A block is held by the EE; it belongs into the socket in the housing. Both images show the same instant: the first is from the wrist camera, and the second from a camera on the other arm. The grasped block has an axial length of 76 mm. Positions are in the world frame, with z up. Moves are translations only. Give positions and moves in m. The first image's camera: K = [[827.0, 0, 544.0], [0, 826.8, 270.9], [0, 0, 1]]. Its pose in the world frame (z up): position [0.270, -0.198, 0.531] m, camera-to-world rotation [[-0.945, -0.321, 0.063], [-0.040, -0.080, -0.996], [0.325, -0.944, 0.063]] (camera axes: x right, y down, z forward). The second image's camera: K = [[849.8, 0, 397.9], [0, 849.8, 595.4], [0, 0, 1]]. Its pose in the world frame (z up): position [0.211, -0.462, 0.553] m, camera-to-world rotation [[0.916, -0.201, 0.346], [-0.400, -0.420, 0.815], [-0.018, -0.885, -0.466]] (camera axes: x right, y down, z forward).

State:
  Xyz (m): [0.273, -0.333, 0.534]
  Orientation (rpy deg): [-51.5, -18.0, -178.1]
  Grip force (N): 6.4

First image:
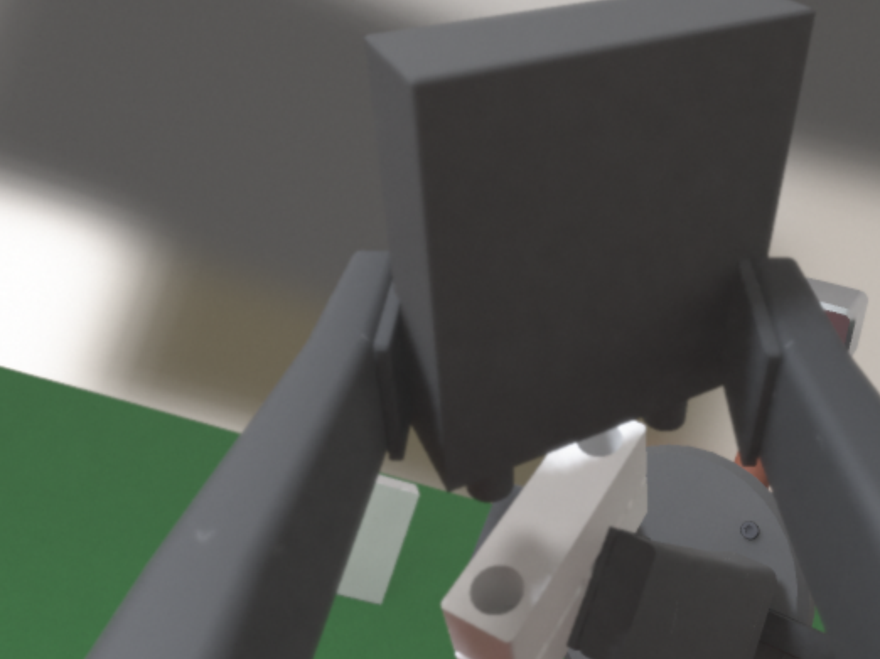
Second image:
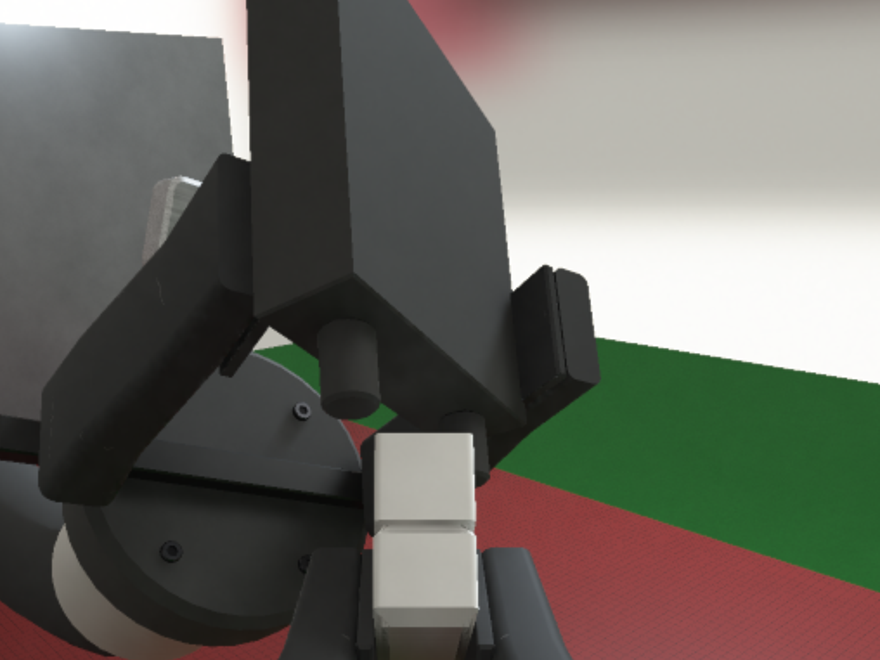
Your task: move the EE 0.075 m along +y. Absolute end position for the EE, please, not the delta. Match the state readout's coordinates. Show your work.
Now at [0.273, -0.333, 0.534]
Move by [0.000, 0.075, 0.000]
x: 0.273 + 0.000 = 0.273
y: -0.333 + 0.075 = -0.258
z: 0.534 + 0.000 = 0.534
=> [0.273, -0.258, 0.534]
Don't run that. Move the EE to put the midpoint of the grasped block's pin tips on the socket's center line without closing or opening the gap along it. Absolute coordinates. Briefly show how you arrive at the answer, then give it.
Now at [0.273, -0.333, 0.534]
Move by [0.003, 0.006, -0.007]
x: 0.273 + 0.003 = 0.276
y: -0.333 + 0.006 = -0.327
z: 0.534 - 0.007 = 0.527
=> [0.276, -0.327, 0.527]
